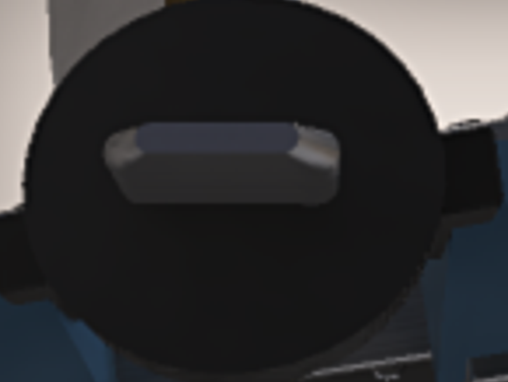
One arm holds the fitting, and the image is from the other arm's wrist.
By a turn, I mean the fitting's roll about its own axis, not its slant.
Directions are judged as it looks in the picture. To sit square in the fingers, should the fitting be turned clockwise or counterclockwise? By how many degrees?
11 degrees counterclockwise
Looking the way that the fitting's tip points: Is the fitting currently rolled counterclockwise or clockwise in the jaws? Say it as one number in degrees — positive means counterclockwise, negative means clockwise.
11
